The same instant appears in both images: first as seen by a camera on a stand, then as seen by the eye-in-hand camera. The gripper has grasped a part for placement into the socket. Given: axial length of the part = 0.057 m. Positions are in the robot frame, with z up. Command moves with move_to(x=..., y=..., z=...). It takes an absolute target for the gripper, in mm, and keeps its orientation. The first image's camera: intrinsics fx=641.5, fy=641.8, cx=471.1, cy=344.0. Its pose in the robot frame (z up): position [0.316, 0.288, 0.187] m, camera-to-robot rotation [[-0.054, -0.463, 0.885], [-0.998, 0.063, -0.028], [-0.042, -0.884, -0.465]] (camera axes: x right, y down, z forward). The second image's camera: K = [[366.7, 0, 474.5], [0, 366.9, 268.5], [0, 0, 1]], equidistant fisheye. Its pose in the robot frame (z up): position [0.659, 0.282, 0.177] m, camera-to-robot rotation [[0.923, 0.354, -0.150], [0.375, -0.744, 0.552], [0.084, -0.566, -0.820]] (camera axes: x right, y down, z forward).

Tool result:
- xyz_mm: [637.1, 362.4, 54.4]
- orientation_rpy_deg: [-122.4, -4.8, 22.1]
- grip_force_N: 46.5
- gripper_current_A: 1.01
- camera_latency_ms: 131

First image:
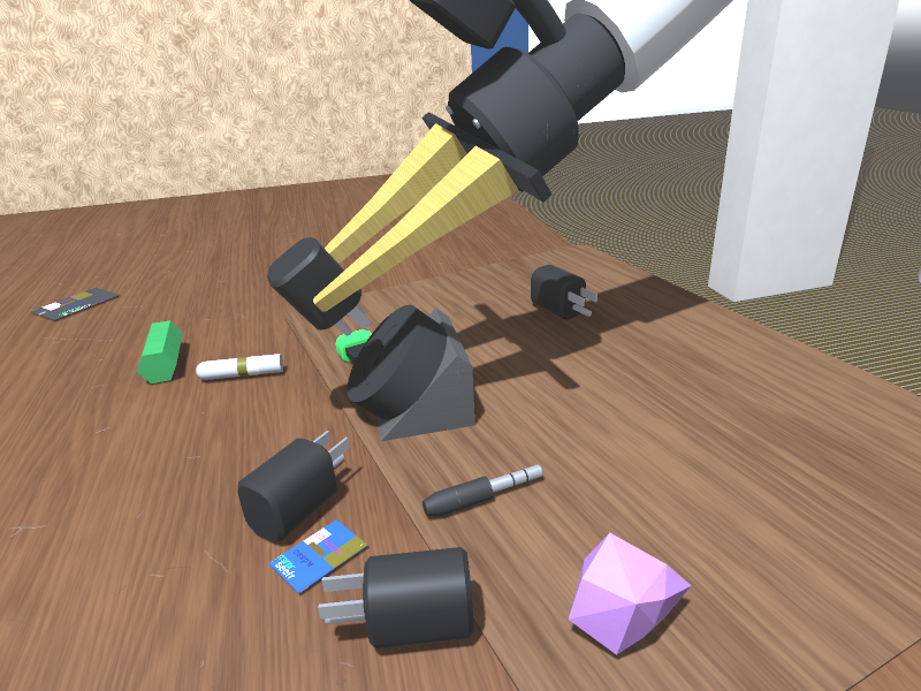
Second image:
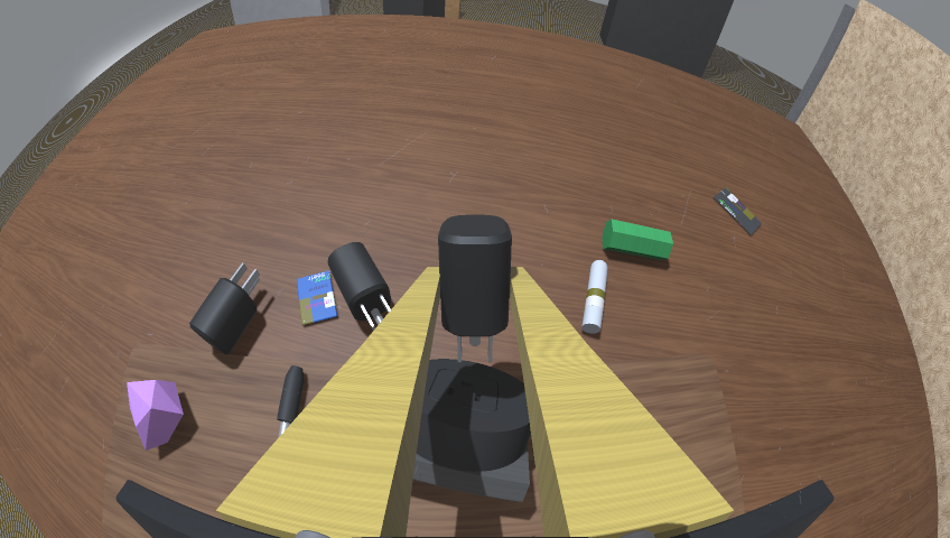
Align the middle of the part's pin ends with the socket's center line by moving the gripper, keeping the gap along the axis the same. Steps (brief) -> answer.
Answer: Now at [637.1, 362.4, 54.4]
Move by [-0.9, 3.9, -4.0]
x: 637.1 - 0.9 = 636.2
y: 362.4 + 3.9 = 366.3
z: 54.4 - 4.0 = 50.4
So: move_to(x=636.2, y=366.3, z=50.4)
